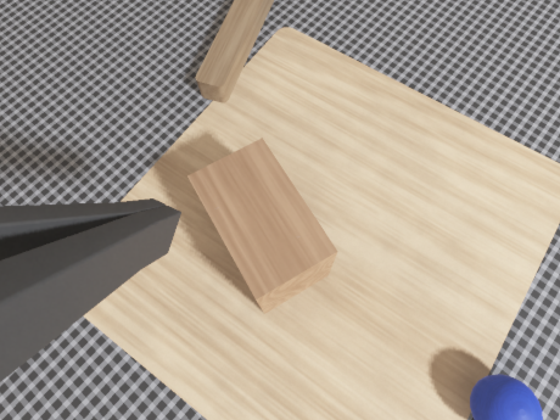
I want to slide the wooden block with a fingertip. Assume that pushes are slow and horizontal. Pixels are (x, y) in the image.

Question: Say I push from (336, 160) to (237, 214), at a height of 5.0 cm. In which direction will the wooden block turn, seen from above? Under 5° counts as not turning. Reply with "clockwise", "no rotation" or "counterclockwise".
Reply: counterclockwise
